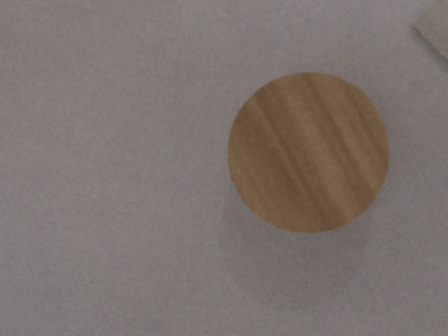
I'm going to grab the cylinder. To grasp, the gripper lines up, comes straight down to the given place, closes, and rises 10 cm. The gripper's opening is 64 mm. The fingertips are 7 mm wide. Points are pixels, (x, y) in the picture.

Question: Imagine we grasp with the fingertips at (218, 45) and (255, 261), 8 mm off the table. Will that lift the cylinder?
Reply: No.
